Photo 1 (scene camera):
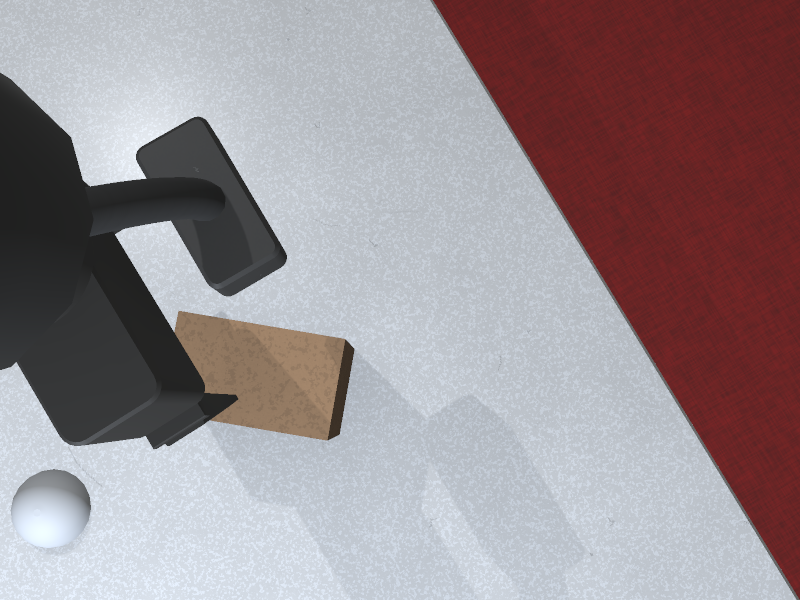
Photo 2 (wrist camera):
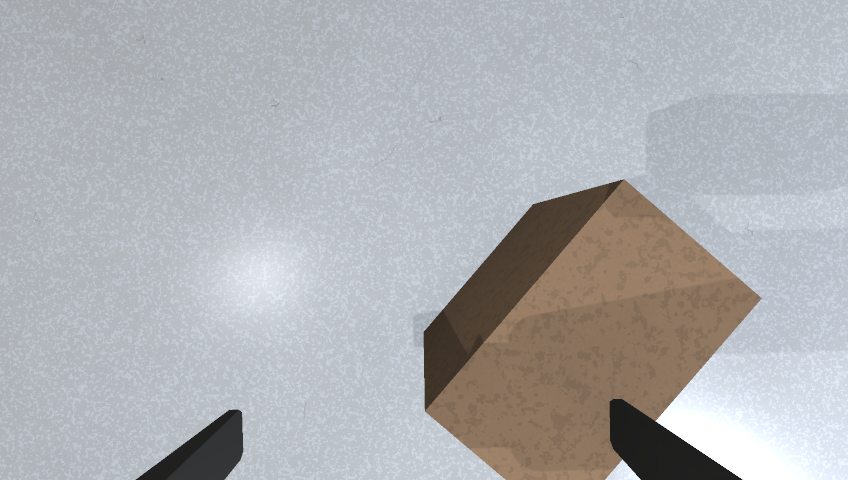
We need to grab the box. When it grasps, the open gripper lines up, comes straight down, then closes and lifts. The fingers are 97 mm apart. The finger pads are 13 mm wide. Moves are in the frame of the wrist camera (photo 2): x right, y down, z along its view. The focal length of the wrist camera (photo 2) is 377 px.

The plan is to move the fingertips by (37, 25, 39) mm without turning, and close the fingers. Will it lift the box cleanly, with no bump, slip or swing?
No

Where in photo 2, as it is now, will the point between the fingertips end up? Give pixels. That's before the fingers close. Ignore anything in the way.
(525, 441)

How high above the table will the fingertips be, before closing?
43 mm

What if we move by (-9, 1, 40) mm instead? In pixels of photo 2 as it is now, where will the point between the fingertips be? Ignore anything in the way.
(400, 375)

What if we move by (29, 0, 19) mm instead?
(519, 397)

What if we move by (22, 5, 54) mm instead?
(478, 373)

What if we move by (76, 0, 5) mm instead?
(700, 418)
